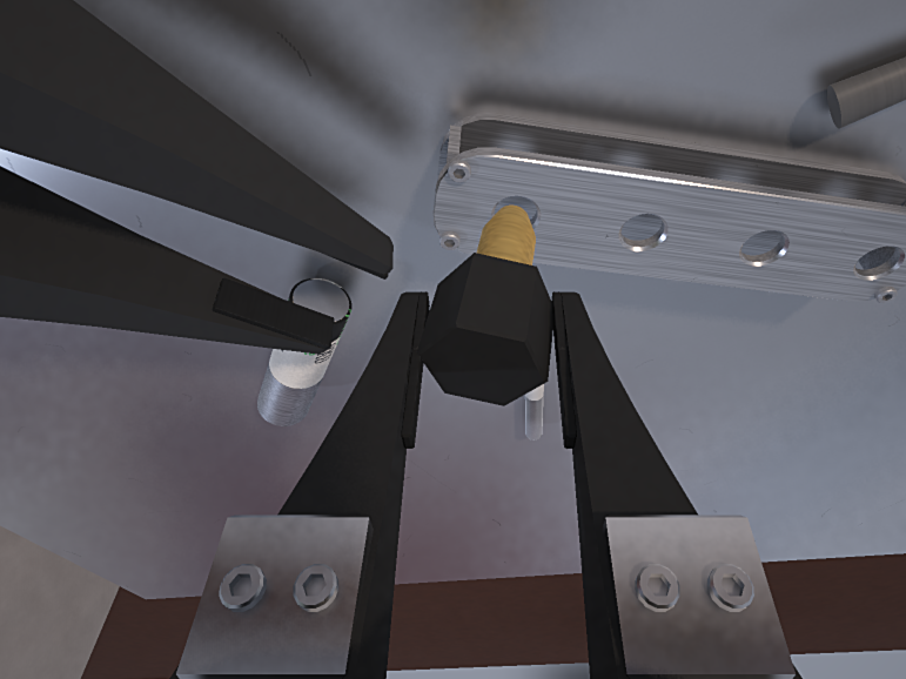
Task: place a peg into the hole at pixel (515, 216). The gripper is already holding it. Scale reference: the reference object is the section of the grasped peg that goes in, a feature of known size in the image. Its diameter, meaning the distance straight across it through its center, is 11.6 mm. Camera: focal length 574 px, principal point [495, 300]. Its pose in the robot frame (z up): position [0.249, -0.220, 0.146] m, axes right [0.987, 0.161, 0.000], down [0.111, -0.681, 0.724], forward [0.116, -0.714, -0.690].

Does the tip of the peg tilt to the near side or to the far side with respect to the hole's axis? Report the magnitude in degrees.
1° to the far side
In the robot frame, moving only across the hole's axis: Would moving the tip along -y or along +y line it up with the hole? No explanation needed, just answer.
-y
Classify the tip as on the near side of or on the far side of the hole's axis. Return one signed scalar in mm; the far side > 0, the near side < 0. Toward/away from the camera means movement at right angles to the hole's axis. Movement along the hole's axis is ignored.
-18
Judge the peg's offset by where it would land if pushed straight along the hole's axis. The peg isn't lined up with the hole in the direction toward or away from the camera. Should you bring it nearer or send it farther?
Farther
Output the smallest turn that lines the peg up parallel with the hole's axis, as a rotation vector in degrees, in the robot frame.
[-1, 8, 0]
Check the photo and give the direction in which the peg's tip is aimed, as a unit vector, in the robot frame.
[0.14, 0.01, -0.99]
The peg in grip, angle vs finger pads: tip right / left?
Right
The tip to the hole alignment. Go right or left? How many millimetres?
1 mm right
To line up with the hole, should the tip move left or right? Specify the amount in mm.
1 mm right
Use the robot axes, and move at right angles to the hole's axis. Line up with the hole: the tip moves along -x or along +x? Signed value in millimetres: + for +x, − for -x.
5
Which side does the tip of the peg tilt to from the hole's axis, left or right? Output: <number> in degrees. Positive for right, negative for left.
8
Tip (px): [512, 218]
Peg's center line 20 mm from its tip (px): [500, 280]
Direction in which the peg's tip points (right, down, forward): [0.14, -0.71, 0.69]
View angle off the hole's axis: 38°
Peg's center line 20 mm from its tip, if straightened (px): [514, 281]
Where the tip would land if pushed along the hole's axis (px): [510, 157]
